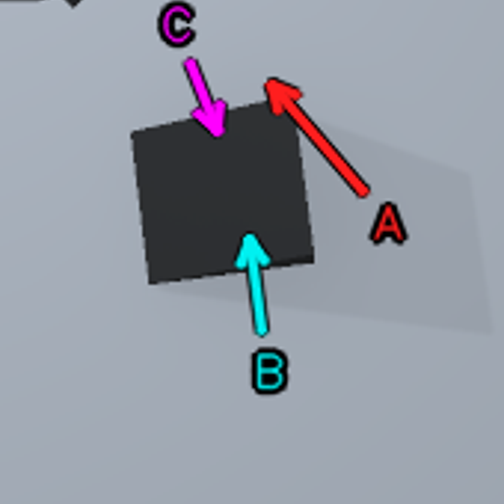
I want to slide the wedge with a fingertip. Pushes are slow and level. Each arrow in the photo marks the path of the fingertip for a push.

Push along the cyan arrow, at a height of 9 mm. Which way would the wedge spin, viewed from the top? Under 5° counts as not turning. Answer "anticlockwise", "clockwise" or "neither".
neither
